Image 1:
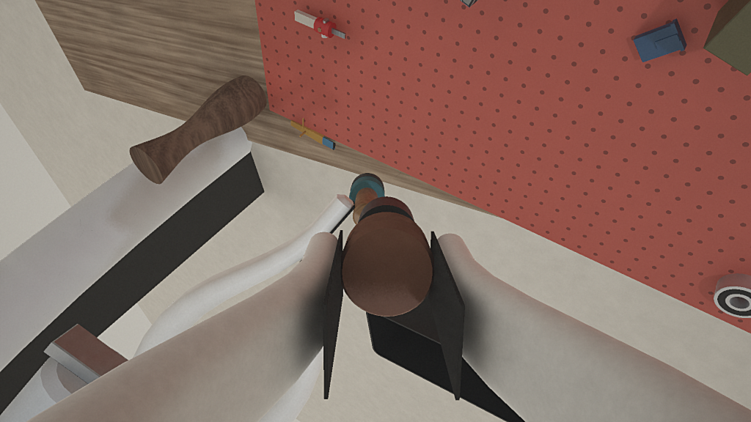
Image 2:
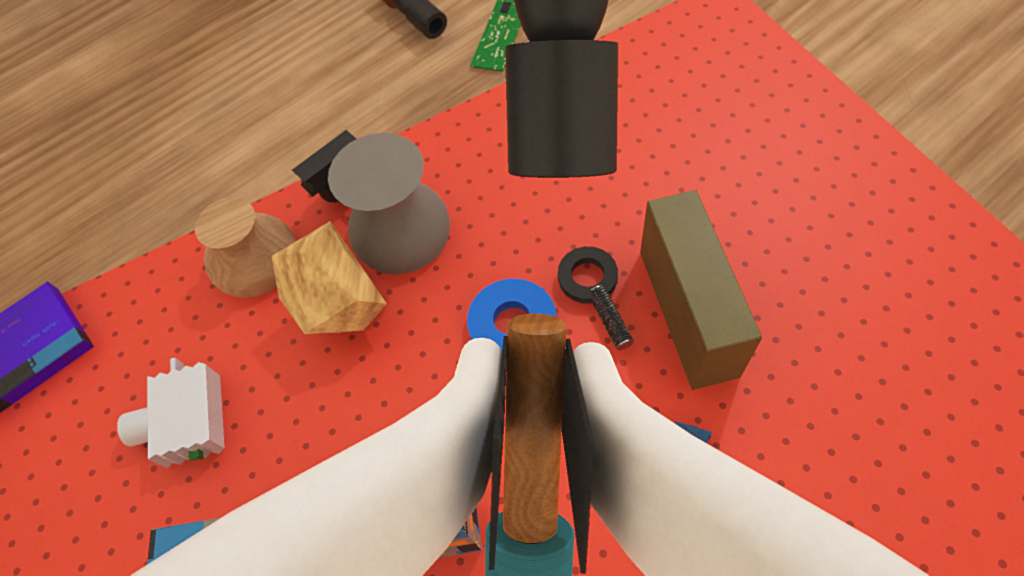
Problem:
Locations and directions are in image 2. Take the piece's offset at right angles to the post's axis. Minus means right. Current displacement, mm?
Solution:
-3.4 mm
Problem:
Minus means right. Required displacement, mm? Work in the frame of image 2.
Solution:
3.4 mm
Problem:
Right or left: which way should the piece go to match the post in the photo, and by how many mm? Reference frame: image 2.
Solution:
Left, 3.4 mm
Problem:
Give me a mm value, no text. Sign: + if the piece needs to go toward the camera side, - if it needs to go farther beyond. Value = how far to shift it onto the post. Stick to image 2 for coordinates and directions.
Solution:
7.2
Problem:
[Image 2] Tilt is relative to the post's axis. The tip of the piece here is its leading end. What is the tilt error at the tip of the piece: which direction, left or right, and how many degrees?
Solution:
Right, 3°
